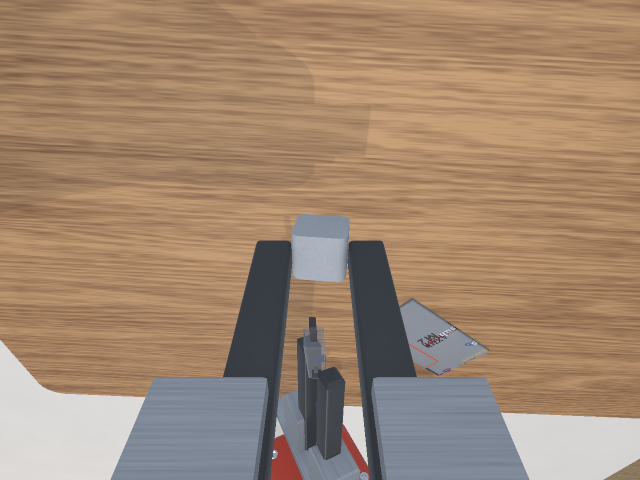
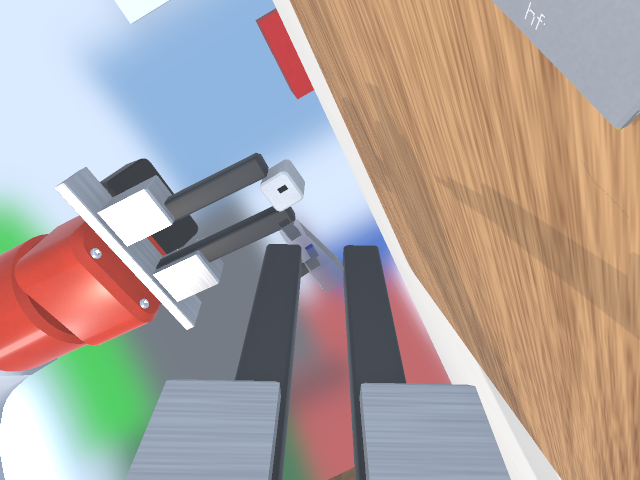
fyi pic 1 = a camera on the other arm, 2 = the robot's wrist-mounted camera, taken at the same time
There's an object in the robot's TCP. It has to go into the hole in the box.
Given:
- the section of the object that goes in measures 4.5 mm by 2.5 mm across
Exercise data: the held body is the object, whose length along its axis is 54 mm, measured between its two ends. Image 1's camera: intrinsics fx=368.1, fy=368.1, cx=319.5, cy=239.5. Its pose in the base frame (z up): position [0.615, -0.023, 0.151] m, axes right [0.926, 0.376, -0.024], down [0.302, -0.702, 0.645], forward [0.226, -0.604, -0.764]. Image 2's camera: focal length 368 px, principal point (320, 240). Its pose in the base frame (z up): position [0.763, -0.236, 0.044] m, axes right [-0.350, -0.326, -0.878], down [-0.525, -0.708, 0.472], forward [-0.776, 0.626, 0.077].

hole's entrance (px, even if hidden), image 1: (325, 266)
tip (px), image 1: (312, 322)
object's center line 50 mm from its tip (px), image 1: (316, 366)
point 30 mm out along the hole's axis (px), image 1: (323, 334)
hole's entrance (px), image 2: (282, 189)
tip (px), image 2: (283, 223)
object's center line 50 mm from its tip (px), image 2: (327, 270)
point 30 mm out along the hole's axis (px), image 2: (275, 221)
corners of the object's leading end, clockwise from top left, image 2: (277, 223), (286, 217), (289, 222), (280, 228)
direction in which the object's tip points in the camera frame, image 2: [-0.35, -0.33, 0.88]
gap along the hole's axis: 25.0 mm
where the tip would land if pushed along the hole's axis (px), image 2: (288, 196)
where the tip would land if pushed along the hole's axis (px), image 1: (312, 265)

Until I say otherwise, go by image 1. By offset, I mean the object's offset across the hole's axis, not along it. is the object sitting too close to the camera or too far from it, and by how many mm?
too far from the camera, 0.9 mm

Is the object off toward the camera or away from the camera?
away from the camera

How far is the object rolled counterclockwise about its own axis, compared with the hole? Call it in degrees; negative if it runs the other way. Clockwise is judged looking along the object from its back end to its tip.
-7

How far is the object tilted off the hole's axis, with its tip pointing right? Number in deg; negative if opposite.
-2

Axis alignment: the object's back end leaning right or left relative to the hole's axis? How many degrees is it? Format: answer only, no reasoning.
right, 2°

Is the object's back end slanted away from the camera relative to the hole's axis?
yes

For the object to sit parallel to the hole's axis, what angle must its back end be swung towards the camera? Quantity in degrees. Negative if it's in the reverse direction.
+25

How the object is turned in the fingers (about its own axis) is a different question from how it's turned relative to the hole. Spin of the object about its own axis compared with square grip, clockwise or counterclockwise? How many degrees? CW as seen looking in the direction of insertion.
counterclockwise, 28°

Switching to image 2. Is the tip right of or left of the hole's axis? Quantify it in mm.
right, 3.4 mm
